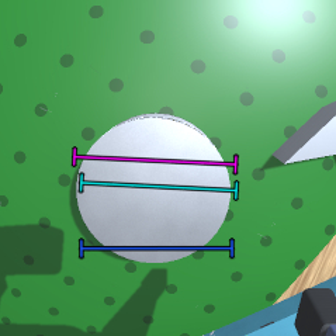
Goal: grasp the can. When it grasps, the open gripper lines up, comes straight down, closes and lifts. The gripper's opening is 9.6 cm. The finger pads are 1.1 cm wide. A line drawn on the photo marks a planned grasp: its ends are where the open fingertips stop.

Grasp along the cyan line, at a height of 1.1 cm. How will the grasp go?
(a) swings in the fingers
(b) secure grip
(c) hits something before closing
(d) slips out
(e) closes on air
b
